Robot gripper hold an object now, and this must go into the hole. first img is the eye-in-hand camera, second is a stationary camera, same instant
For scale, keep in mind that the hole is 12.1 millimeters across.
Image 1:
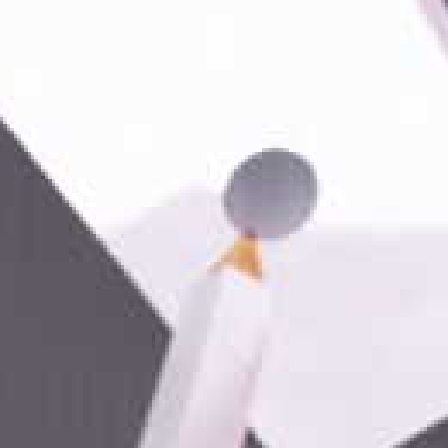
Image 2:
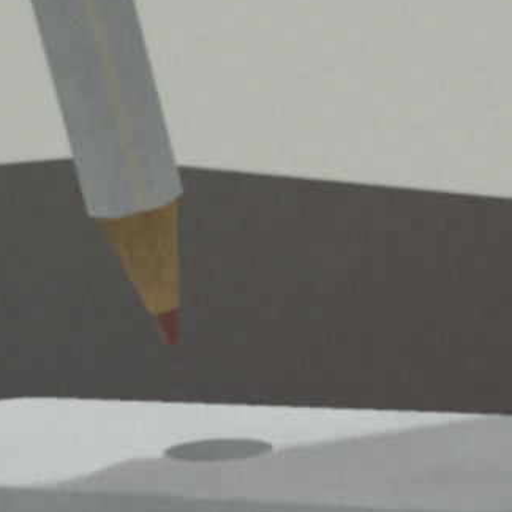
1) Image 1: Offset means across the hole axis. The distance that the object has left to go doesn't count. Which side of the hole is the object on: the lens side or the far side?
the lens side

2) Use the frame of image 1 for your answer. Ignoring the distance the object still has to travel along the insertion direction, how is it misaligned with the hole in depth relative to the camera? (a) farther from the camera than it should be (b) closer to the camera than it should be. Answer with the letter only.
b

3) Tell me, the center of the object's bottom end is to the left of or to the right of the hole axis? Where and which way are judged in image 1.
left

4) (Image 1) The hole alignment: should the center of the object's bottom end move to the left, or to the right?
right

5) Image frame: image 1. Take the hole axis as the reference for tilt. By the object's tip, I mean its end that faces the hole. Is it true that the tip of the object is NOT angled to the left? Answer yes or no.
yes
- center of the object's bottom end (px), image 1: [249, 232]
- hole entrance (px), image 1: [271, 195]
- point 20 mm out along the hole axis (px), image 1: [286, 284]
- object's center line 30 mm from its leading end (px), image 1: [208, 384]
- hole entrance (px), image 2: [218, 449]
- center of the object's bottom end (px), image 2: [172, 342]
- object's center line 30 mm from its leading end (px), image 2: [101, 73]
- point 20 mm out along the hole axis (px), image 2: [207, 267]
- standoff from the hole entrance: 12.0 mm
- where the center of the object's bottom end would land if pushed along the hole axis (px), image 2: [179, 451]
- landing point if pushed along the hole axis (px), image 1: [242, 181]
